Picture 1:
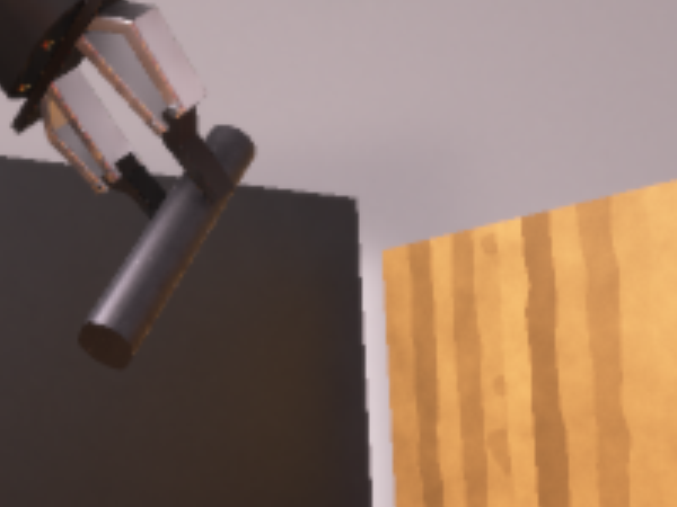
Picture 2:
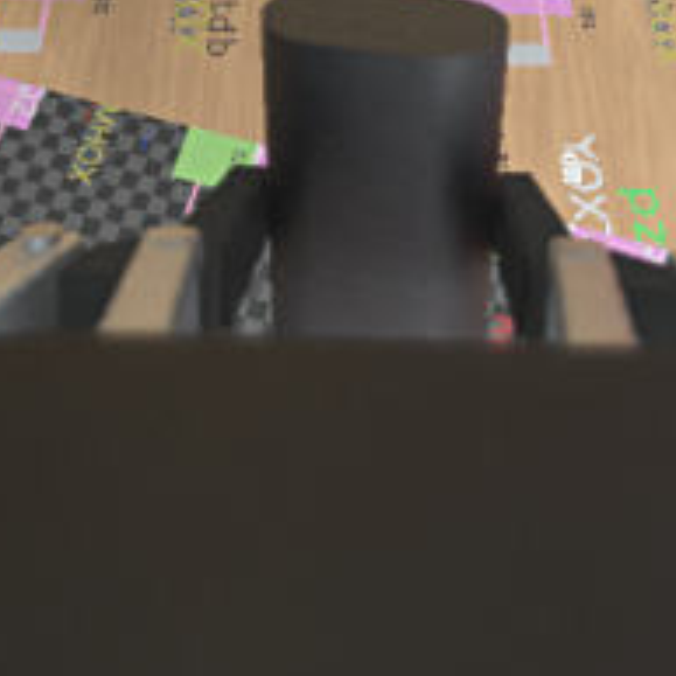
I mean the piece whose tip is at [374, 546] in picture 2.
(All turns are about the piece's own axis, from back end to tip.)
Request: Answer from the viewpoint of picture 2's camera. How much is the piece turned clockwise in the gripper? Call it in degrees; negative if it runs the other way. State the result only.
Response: +14

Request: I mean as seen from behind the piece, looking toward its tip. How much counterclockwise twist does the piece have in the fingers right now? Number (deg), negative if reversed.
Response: -14

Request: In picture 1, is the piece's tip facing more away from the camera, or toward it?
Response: Toward

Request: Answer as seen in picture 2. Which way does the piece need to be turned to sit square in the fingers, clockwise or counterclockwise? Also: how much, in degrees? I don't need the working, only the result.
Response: Counterclockwise, 14°
